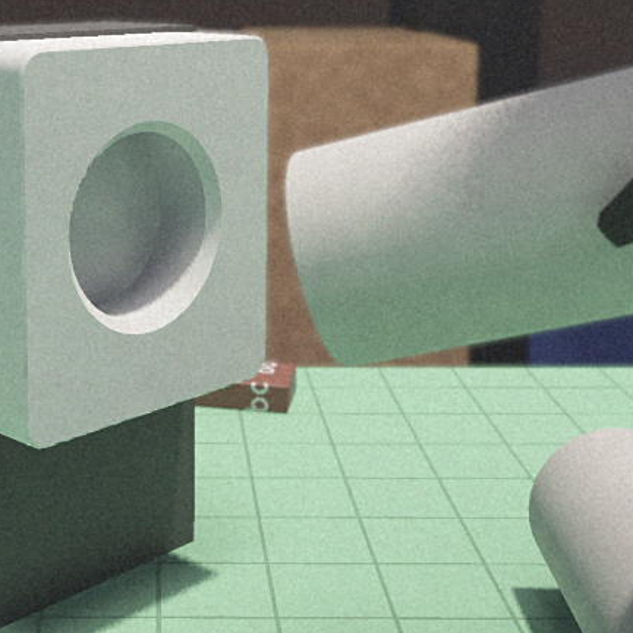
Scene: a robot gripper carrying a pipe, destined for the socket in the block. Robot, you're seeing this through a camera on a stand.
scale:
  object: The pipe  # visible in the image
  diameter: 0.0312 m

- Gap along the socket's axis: 40.0 mm
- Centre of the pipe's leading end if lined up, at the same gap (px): (342, 267)
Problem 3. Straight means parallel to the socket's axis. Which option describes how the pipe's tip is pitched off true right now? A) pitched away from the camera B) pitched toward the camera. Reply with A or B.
B
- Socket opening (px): (149, 227)
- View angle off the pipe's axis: 76°
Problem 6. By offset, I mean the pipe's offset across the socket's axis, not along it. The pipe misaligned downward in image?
No
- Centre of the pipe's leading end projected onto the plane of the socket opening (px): (130, 219)
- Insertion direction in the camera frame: [-0.70, -0.09, 0.71]
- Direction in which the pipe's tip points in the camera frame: [-0.90, 0.25, 0.35]
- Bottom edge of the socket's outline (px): (130, 321)
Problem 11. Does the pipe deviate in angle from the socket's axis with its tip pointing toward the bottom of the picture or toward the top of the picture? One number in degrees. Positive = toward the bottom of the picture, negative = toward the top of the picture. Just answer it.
23
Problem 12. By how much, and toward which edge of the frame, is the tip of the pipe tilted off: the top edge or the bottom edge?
23° toward the bottom edge
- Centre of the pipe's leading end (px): (324, 258)
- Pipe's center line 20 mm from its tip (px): (463, 227)
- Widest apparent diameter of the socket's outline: 191 px
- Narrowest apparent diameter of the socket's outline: 133 px
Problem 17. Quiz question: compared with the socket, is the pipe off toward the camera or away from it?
Toward it
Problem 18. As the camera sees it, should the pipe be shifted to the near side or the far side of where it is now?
the far side
